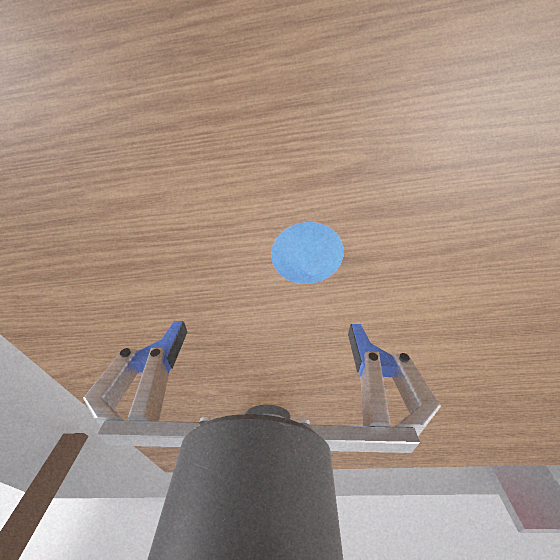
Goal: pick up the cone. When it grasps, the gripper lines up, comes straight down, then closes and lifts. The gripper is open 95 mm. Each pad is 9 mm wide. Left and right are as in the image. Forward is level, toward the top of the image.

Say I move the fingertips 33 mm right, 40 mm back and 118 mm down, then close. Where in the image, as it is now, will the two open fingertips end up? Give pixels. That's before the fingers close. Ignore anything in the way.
(261, 269) and (352, 270)

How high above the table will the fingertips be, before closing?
25 mm

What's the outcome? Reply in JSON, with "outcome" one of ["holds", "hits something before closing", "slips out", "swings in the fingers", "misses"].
{"outcome": "slips out"}

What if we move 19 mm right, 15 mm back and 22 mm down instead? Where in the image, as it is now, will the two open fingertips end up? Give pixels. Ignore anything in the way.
(228, 318) and (367, 320)

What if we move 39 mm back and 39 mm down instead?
(212, 323) and (331, 325)

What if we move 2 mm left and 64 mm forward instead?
(148, 225) and (369, 227)

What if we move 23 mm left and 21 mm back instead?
(156, 348) and (306, 351)
